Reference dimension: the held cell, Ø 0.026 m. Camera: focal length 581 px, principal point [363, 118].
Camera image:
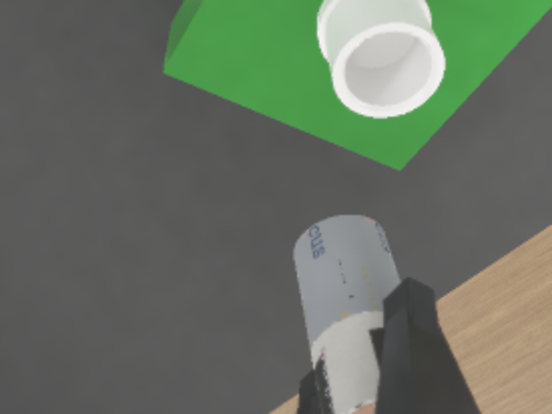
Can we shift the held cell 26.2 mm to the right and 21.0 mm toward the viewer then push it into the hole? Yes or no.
No. Swing the held cell's tail end 4° to the left, pivoting on its tip. Then make that move, and guide it straight in.
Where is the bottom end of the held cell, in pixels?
[339, 245]
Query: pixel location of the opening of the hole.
[389, 73]
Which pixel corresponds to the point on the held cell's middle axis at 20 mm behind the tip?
[355, 306]
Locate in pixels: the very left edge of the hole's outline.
[345, 83]
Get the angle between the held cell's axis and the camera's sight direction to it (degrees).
52°
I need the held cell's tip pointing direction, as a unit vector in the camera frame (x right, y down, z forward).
[-0.23, -0.61, 0.76]
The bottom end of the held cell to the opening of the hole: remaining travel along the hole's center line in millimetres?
45.2 mm
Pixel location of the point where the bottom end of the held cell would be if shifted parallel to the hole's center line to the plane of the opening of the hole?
[322, 139]
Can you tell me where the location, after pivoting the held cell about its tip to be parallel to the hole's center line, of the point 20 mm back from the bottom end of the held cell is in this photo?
[349, 308]
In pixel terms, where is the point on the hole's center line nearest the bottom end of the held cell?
[422, 173]
